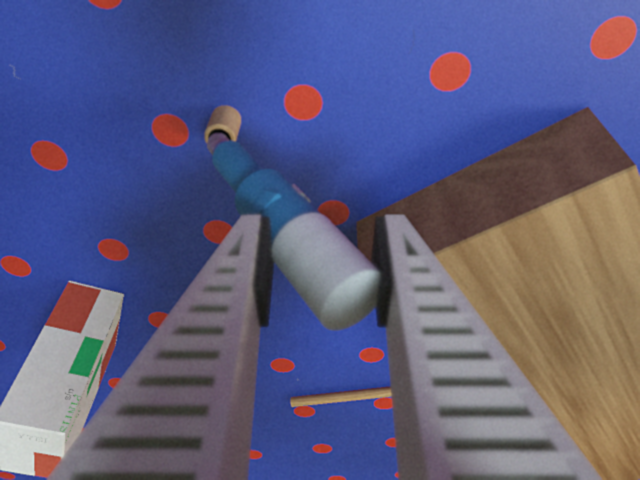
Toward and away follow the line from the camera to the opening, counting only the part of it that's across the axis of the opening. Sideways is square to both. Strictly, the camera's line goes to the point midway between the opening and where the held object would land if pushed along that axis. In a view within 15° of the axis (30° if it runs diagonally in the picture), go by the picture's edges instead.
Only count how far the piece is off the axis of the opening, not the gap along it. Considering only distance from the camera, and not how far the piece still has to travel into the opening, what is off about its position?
It is too close to the camera
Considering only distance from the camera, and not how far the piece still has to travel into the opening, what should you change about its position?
Move it farther from the camera
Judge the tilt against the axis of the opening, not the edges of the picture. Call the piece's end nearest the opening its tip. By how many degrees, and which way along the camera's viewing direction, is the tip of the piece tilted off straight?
14° away from the camera
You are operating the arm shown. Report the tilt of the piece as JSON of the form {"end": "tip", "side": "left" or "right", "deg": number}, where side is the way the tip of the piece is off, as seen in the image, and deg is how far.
{"end": "tip", "side": "left", "deg": 29}
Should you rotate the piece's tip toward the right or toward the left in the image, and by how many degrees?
Toward the right, 29°
